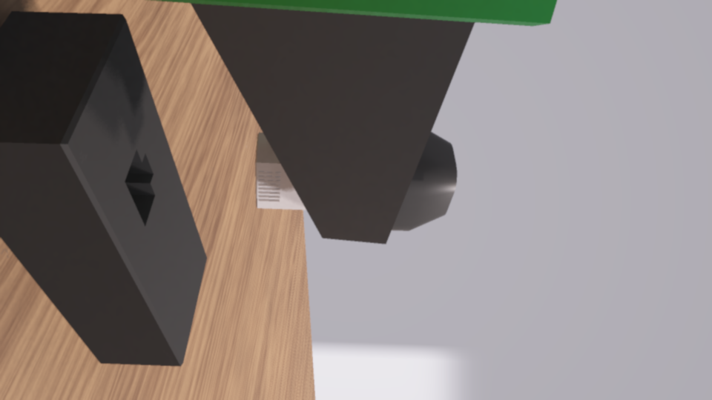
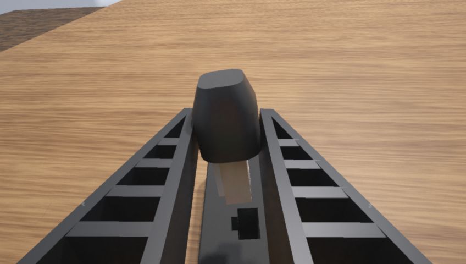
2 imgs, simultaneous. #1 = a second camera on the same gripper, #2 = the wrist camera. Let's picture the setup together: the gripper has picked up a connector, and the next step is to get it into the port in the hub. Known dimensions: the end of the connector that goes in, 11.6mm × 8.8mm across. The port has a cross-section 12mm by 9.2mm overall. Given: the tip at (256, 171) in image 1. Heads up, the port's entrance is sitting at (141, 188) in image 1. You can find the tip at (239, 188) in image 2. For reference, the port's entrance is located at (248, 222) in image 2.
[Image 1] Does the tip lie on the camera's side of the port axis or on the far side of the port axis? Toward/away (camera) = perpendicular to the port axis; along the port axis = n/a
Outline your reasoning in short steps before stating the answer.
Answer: Image 1: tip at (256, 171), port at (141, 188)
Image 2: tip at (239, 188), port at (248, 222)
Let g be the gap along the axis, d the offset away from image 1's camera, and s the offset downward in image 1
s ≈ -3.6 mm
In image 1 it looks 18.0 mm out along the axis: 0.94 g + 0.35 d + 0.01 s = 18.0
In image 2 it looks -2.2 mm across the axis (right is positive): -0.66 d + 0.75 s = -2.2
Solving: g = 19.5 mm, d = -0.8 mm
Answer: camera's side
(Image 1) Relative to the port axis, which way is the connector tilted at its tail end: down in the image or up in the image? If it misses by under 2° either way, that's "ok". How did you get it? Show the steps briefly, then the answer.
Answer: Tip at (256, 171)
30 mm back along its center line: (432, 178)
If it were straight, that would be at (437, 176)
The difference has a component of 2.0 px down in the image
At about 5.93 px/mm, that's 2.0 / 5.93 = 0.3 mm
Its tail end leans asin(0.3 / 30) = 1° that way, so its tip points up in the image
Answer: ok
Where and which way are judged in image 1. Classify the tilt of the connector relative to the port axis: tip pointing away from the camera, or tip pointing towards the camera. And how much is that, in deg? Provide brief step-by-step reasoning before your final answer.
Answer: If it were straight, the connector would be seen about 80° from end-on
It's seen about 87° from end-on
Its tail end leans 87 - 80 = 7° away from the camera, so its tip points towards the camera
Answer: 7° towards
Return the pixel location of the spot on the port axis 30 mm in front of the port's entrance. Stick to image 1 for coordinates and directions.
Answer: (318, 194)
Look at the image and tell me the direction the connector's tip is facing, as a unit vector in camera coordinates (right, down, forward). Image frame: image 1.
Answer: [-0.99, -0.04, -0.11]
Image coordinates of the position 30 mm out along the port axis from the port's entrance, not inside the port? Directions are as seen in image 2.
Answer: (245, 153)
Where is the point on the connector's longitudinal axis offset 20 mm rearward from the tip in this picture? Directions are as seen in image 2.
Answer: (228, 126)
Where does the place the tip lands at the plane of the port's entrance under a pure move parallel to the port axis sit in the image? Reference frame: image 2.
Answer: (242, 231)
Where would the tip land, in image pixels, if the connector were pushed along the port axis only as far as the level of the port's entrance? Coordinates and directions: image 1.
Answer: (139, 167)
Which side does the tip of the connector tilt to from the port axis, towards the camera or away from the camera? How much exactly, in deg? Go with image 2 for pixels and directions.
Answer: 6° towards
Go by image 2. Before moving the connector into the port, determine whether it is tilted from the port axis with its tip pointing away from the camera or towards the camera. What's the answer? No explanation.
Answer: towards
